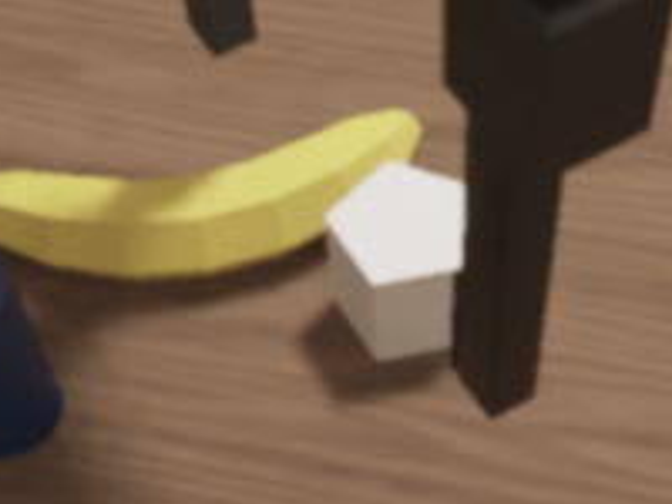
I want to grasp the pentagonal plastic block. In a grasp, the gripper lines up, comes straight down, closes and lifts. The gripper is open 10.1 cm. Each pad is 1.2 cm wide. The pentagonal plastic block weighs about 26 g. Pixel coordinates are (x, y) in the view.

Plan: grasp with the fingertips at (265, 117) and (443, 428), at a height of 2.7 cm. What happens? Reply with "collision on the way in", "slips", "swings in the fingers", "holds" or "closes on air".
holds
